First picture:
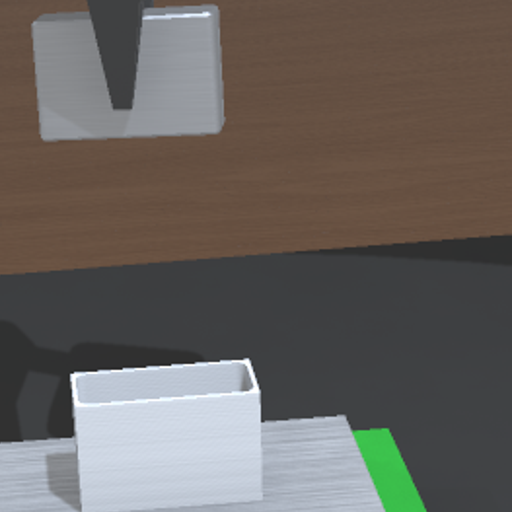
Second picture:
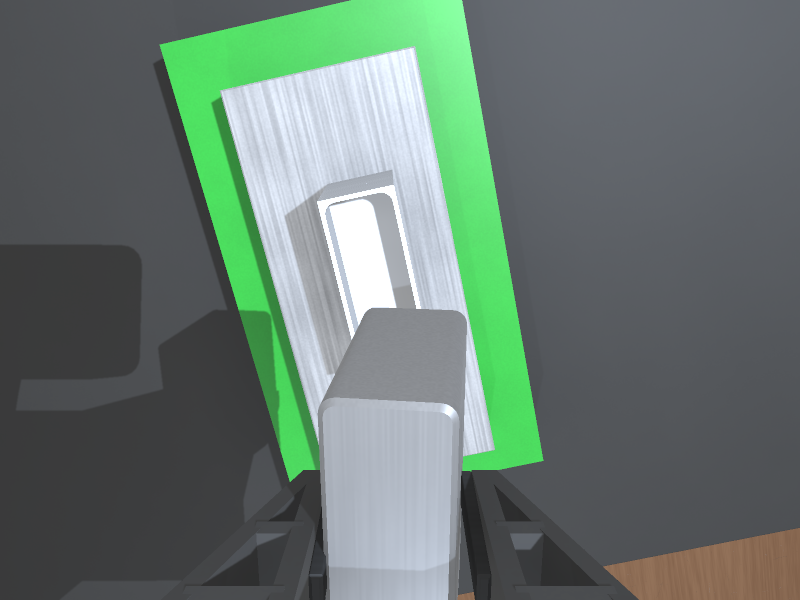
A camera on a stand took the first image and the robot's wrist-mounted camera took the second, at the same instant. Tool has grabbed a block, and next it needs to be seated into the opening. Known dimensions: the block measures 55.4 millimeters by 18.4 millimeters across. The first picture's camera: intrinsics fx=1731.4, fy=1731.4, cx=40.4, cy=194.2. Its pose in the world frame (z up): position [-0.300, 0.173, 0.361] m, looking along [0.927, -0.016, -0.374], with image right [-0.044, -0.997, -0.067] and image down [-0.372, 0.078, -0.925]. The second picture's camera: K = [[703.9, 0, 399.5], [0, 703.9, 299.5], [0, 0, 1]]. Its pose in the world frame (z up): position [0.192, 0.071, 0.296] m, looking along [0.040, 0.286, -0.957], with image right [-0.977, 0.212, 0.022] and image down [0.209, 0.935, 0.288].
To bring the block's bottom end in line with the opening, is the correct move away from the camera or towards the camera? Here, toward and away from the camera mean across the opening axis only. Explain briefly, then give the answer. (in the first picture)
The first picture: leading end at [133, 131], opening at [163, 382]
The second picture: leading end at [414, 445], opening at [377, 288]
Let g be the gap along the axis, d the offset away from the first picture's camera, and s the offset to the right in the first picture
s ≈ -5.9 mm
In the first picture it looks 77.1 mm out along the axis: 0.88 g + 0.48 d = 77.1
In the second picture it looks 7.7 mm across the axis (right is positive): -0.99 d - 0.17 s = 7.7
Solving: g = 91.3 mm, d = -6.8 mm
Answer: away
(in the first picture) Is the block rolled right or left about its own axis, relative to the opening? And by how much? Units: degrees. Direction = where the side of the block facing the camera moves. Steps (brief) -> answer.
Across its leading end, its midline runs from [47, 135] to [220, 128]
Matched to the opening, that would run from [46, 139] to [219, 124]
So it's rolled about 12° left
Answer: left, 12 deg
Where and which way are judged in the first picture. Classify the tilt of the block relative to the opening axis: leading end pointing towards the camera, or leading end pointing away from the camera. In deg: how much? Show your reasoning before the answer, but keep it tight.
If it were straight, the block would be seen about 70° from end-on
It's seen about 78° from end-on
Its tail end leans 78 - 70 = 8° away from the camera, so its leading end points towards the camera
Answer: towards, 8 deg
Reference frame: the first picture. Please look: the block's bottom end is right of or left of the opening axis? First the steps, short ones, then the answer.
Leading end at [133, 131], opening at [163, 382]
Gap along the axis ≈ 91.4 mm
Pushed straight in, it lands at [146, 393]
Its miss has a component of 18.0 px left
Scale that way ≈ 3.04 px/mm
Offset = 18.0 / 3.04 = 5.9 mm
Answer: left
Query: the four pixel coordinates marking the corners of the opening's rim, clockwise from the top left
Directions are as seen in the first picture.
[74, 375], [245, 361], [255, 390], [78, 405]
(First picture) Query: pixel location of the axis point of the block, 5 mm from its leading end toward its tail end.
[131, 116]
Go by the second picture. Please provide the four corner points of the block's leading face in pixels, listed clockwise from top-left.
[368, 309], [462, 313], [455, 566], [372, 560]
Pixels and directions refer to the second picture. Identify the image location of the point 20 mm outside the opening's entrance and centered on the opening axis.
[377, 307]
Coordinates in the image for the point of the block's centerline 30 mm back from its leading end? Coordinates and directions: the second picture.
[394, 550]
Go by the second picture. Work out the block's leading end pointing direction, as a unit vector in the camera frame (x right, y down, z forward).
[0.12, -0.32, 0.94]
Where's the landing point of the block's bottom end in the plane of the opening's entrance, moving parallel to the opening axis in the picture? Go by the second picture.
[402, 303]
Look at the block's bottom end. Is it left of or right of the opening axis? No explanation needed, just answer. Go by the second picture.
right
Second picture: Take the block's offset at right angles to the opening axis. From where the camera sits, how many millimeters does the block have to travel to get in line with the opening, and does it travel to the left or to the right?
7.4 mm, to the left
